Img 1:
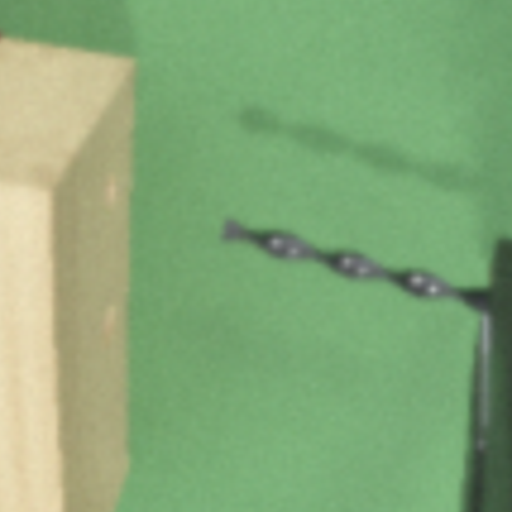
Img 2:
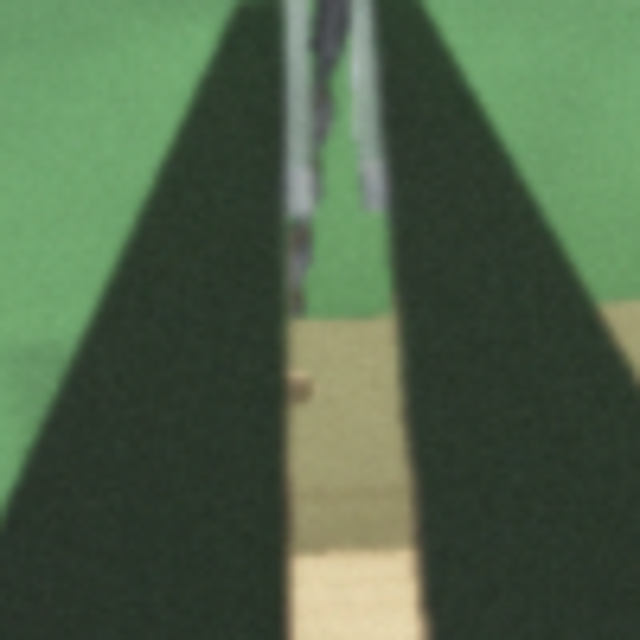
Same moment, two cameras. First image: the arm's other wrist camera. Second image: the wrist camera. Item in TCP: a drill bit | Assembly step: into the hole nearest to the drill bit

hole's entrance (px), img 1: (109, 194)
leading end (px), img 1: (223, 228)
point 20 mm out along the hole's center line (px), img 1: (281, 222)
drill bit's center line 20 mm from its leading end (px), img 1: (396, 277)
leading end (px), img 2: (288, 311)
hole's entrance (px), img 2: (293, 388)
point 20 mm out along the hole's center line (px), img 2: (282, 246)
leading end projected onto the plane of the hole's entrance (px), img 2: (296, 407)
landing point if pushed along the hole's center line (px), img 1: (103, 208)
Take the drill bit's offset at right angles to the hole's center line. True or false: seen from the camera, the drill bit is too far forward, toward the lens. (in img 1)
True
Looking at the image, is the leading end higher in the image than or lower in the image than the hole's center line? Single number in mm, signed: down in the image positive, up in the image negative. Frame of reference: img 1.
1.6
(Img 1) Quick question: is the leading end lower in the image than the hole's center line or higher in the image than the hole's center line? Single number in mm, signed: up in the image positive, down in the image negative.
-1.6
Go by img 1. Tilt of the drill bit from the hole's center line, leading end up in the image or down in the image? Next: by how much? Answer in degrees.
7° up
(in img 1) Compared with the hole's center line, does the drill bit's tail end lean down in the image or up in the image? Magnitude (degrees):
7° down
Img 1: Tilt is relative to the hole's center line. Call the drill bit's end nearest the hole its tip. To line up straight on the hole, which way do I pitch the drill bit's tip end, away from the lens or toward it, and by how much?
Away from the lens, 5°
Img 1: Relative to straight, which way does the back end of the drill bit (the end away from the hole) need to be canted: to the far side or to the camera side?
Camera side
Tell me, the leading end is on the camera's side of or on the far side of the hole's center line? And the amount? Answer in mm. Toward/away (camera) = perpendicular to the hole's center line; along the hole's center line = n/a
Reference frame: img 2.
2.7 mm to the camera's side
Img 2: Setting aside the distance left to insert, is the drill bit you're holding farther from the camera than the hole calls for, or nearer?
Nearer
